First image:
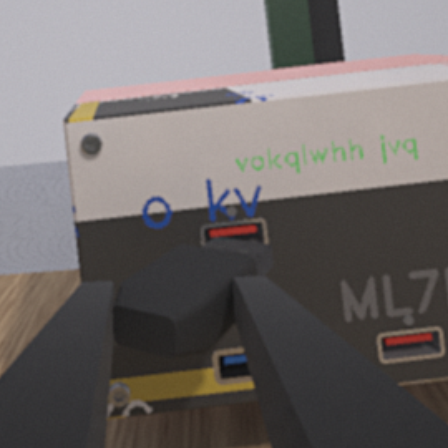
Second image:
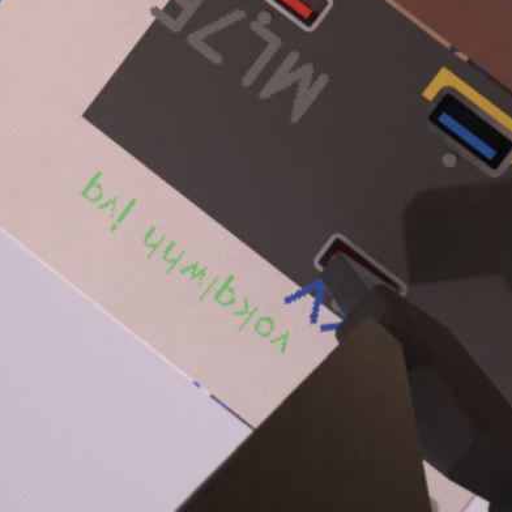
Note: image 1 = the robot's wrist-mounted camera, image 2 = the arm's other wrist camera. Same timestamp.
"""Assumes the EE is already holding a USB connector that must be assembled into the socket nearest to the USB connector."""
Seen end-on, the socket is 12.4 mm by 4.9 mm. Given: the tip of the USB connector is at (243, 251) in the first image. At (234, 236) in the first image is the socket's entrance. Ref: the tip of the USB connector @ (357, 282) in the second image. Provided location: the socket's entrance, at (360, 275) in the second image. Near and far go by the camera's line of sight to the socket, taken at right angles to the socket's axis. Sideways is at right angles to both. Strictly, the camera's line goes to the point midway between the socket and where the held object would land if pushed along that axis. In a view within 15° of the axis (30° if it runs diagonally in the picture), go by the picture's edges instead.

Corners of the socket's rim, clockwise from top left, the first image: (203, 228), (262, 221), (265, 244), (206, 251)
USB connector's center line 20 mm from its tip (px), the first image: (196, 288)
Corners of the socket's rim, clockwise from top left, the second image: (337, 236), (404, 288), (384, 315), (316, 262)
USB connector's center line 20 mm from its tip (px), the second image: (420, 370)
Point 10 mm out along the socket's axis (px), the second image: (355, 292)
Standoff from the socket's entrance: 8 mm
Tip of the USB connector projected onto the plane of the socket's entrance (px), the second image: (360, 269)
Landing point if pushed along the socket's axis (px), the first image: (237, 239)
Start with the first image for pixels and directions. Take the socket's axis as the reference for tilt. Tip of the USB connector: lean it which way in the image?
Left
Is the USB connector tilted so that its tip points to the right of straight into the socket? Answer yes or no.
yes
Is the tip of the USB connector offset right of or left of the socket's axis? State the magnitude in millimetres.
0 mm
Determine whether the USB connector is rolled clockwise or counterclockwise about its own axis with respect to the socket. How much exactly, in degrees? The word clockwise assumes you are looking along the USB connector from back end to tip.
4 degrees clockwise
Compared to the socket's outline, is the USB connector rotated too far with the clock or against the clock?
with
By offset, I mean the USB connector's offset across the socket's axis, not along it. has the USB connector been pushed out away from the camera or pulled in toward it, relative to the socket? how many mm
pushed out away from the camera, 1 mm
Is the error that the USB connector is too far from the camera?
Yes
